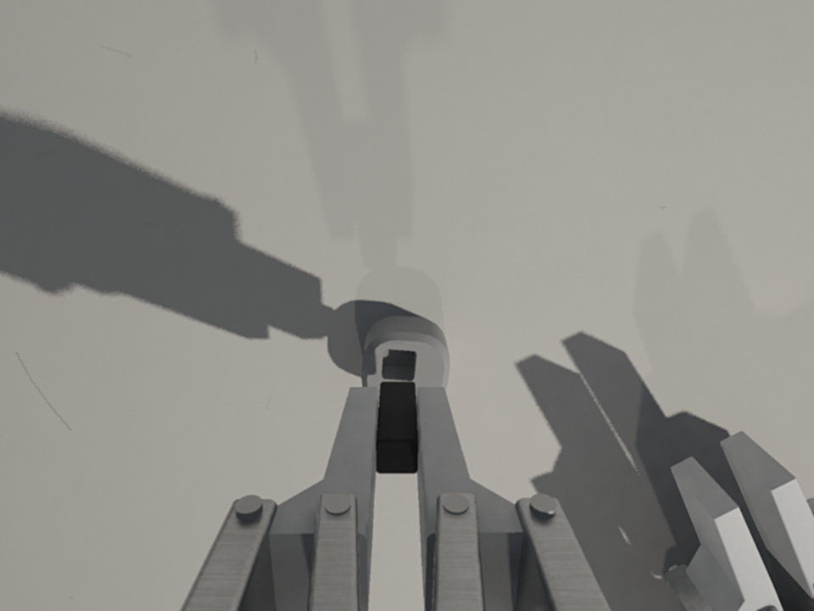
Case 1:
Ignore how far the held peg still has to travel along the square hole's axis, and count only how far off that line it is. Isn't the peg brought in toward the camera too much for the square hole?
No
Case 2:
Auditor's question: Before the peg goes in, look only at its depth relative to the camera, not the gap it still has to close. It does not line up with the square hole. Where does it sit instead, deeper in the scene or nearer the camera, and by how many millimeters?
Deeper in the scene, 3 mm
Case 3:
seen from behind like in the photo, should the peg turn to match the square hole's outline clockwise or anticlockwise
clockwise
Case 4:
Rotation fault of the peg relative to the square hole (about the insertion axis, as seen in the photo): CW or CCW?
CCW
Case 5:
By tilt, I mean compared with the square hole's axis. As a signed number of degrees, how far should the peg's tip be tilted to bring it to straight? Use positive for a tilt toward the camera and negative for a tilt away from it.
-2°
